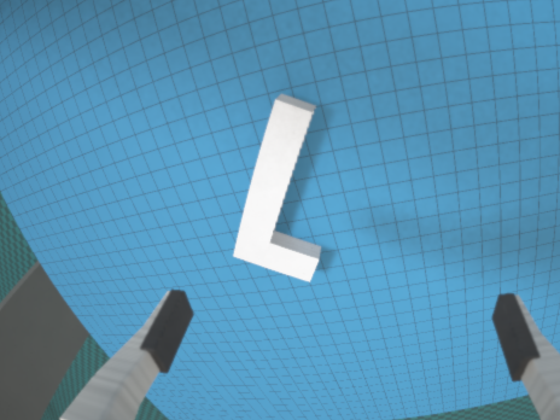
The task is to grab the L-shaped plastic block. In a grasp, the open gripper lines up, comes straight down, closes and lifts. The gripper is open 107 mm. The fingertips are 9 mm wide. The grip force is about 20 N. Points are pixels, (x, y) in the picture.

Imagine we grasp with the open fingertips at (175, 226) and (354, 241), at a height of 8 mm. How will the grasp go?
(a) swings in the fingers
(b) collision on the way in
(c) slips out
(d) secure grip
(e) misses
d
